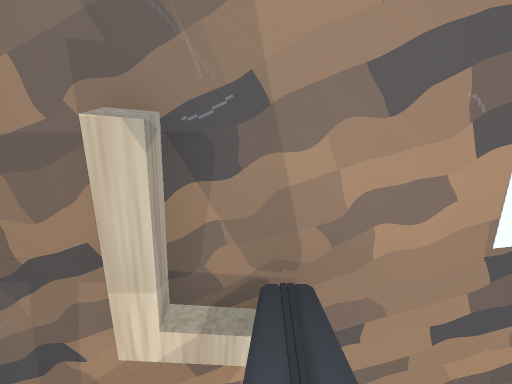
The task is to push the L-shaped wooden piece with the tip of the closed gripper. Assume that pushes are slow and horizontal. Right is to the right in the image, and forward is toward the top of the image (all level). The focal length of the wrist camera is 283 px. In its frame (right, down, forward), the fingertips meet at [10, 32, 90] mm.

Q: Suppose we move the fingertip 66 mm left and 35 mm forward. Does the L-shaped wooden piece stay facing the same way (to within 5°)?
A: No

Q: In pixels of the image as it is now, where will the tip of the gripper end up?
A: [44, 191]

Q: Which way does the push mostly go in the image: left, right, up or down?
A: left

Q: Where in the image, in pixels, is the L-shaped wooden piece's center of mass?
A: [168, 282]
